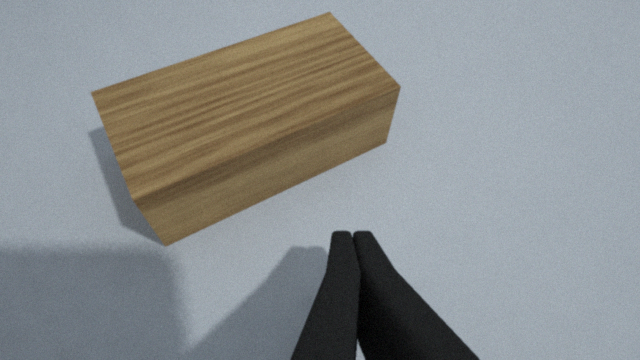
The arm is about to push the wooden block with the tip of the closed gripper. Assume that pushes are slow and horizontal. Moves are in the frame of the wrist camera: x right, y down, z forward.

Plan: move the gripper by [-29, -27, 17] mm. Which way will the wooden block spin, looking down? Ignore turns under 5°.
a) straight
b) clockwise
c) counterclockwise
b

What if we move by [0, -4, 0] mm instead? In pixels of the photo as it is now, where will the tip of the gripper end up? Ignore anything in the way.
[350, 248]

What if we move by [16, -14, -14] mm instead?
[442, 207]
